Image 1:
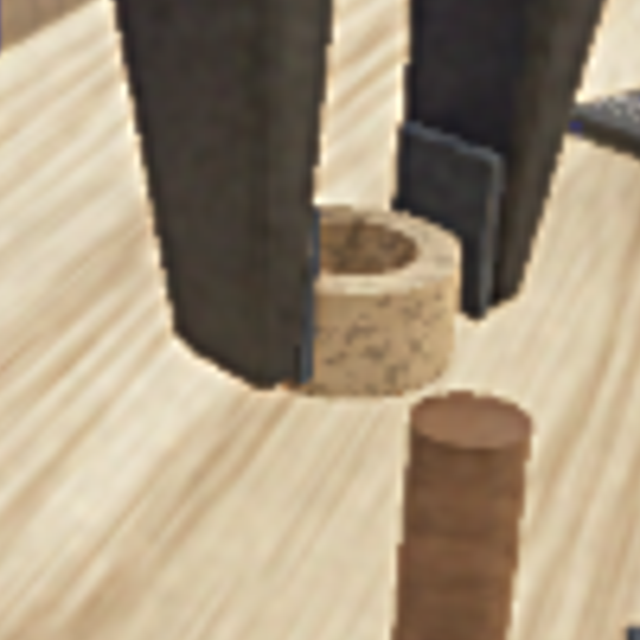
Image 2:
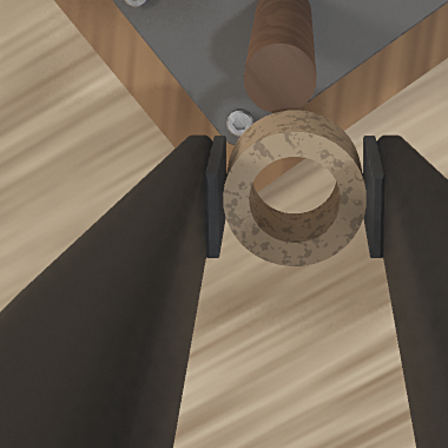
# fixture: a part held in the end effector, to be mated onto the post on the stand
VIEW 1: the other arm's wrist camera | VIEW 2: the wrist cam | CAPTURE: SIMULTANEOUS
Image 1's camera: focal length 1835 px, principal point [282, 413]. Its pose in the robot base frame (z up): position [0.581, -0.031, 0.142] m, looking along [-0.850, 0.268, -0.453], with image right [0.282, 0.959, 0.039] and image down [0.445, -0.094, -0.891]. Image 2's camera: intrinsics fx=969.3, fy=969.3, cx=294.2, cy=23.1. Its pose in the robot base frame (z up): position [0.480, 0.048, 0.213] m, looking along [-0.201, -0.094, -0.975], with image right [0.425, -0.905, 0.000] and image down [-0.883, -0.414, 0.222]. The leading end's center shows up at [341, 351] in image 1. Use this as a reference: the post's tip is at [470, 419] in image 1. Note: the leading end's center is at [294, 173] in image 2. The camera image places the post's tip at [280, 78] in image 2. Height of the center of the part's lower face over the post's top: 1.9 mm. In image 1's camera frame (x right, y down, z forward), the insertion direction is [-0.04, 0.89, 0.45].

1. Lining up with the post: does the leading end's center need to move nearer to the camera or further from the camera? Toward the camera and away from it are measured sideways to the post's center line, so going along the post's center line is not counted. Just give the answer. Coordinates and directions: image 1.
Nearer
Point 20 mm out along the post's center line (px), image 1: [490, 219]
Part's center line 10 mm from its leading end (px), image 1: [348, 257]
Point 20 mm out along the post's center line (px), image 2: [278, 118]
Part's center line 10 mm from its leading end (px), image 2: [294, 197]
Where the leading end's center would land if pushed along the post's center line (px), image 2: [294, 169]
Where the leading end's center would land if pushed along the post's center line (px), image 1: [340, 368]
